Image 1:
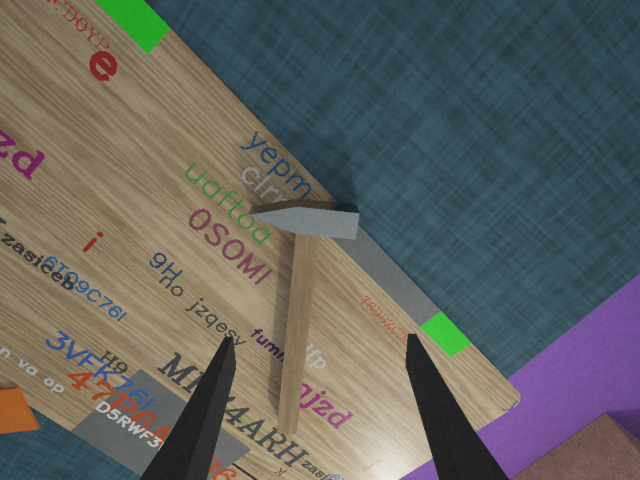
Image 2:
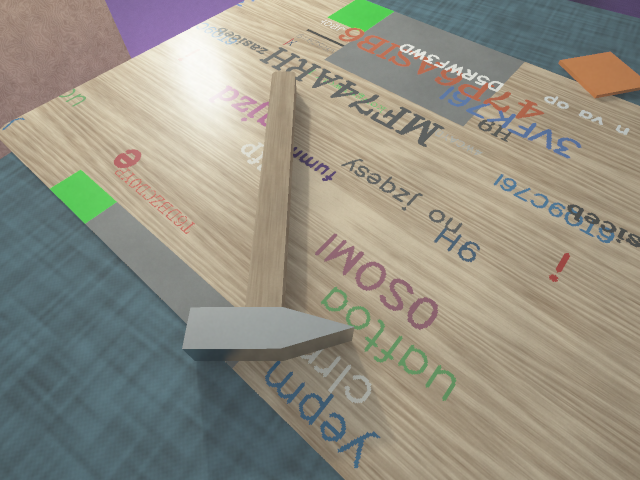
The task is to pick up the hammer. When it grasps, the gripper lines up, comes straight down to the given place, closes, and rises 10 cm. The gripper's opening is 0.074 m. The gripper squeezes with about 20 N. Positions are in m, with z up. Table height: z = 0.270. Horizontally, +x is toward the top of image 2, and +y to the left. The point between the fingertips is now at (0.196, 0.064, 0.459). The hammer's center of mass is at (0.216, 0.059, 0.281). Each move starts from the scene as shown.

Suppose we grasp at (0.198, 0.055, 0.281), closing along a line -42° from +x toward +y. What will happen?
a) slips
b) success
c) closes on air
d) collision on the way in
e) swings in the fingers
b

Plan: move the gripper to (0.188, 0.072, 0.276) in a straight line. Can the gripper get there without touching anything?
No.

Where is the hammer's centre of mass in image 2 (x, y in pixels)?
(260, 304)

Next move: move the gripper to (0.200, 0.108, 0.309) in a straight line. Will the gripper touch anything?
No

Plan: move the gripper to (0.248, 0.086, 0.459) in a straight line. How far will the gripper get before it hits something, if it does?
All the way

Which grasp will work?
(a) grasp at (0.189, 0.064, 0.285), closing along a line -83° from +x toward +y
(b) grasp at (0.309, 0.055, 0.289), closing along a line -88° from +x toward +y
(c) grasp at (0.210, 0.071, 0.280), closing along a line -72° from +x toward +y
(c)

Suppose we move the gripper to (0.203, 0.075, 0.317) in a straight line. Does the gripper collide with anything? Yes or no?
No

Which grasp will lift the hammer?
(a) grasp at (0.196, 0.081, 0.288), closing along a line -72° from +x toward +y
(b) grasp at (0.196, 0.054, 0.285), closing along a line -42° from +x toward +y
(b)

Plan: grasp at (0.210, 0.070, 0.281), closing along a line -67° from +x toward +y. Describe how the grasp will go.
It's held firmly, and lifts cleanly.

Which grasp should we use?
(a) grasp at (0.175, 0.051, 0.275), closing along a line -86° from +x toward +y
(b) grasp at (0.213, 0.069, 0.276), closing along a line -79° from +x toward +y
(b)

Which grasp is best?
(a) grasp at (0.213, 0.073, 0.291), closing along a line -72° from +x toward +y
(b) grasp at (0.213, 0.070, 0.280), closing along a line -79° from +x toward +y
(b)
